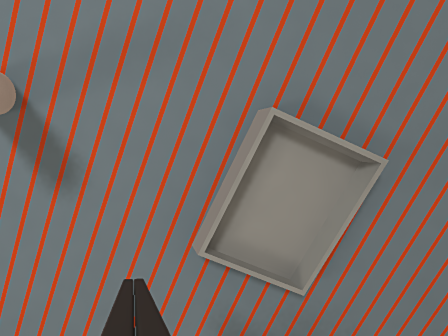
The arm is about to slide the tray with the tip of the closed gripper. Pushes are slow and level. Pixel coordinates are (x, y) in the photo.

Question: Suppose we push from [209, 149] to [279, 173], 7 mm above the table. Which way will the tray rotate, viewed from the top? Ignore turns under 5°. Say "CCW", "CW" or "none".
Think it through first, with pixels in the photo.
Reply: In the photo, it goes mostly right.
The center of mass is at [279, 205].
The push's line passes above the center of mass.
Pushing right, above the center of mass, turns it clockwise.
Answer: CW
